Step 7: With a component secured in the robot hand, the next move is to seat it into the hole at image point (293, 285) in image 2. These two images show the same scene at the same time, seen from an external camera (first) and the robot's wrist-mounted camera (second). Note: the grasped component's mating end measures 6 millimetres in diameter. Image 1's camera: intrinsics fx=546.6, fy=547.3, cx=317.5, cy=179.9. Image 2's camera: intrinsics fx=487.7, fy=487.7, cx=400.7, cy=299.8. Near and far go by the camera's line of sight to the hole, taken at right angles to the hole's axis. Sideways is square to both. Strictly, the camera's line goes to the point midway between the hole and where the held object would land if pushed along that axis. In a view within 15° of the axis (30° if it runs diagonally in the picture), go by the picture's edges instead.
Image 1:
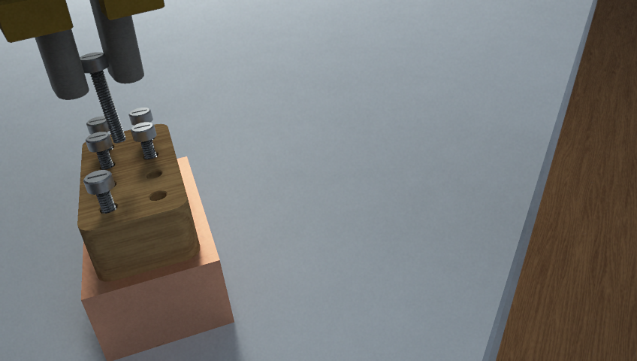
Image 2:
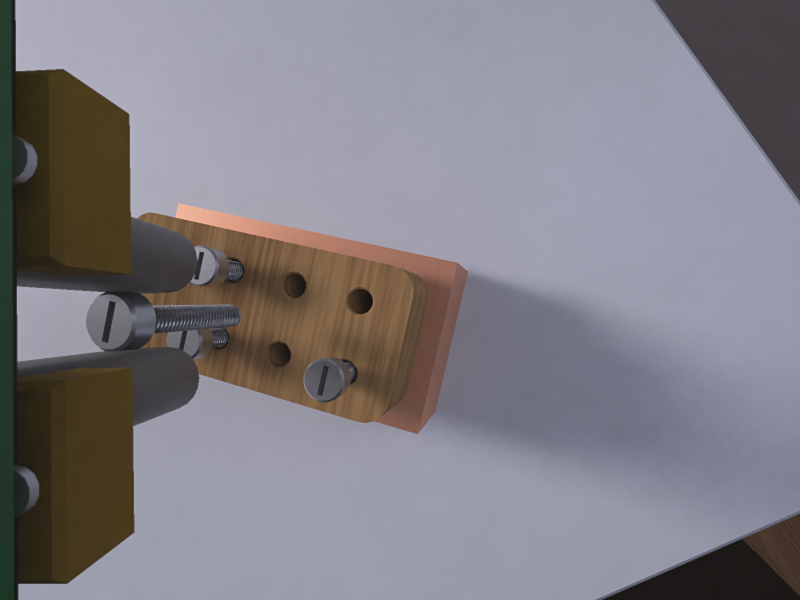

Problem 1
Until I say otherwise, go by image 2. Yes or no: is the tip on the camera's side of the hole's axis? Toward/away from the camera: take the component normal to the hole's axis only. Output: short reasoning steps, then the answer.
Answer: Image 2: tip at [231, 315], hole at [293, 285]
Image 1: tip at [119, 140], hole at [153, 174]
Let g be the gap along the axis, d the offset away from image 2's camera, and s the offset downward in image 2
s ≈ 9.2 mm
In image 2 it looks 15.2 mm out along the axis: 0.43 g + 0.9 d - 0.07 s = 15.2
In image 1 it looks 18.9 mm out along the axis: 0.89 g + 0.45 d - 0.06 s = 18.9
Solving: g = 17.1 mm, d = 9.4 mm
Answer: no
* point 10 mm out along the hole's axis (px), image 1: [148, 155]
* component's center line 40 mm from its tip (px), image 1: [91, 57]
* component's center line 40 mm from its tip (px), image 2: [110, 321]
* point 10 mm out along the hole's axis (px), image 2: [278, 283]
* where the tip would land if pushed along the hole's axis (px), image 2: [263, 315]
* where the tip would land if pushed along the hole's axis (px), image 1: [129, 172]
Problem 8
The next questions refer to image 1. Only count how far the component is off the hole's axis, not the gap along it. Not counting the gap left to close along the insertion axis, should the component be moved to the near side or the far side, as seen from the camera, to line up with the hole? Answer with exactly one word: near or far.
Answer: near
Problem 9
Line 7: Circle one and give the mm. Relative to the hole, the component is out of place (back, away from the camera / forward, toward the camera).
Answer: Back, away from the camera, 8.1 mm
